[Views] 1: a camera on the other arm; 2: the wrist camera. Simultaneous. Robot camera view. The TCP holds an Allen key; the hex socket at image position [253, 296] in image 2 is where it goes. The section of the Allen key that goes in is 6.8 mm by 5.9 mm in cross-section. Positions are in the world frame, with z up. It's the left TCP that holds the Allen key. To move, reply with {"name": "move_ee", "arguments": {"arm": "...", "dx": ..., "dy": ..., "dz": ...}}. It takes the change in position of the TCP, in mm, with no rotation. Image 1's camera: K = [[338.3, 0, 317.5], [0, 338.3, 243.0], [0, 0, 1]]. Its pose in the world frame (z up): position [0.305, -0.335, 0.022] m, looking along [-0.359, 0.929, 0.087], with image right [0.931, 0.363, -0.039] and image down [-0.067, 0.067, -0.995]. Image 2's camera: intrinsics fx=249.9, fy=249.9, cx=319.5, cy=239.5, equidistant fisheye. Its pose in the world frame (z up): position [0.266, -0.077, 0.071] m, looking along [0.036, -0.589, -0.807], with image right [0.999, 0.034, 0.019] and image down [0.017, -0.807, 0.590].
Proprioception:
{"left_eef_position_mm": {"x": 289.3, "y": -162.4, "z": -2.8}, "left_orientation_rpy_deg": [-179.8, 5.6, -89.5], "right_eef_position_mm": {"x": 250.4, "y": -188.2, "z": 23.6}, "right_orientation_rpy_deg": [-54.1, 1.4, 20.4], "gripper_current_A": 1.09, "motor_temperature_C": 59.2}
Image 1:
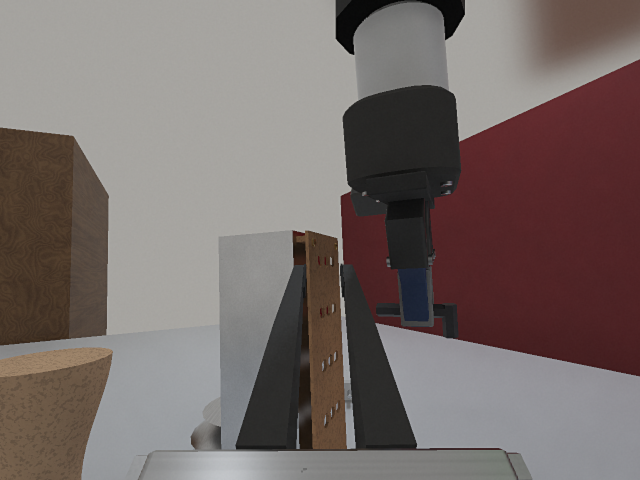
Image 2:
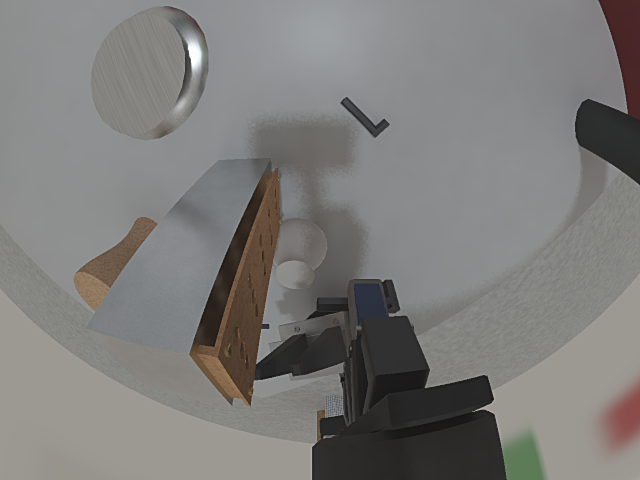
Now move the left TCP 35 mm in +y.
{"name": "move_ee", "arguments": {"arm": "left", "dx": 0.0, "dy": 35.0, "dz": 0.0}}
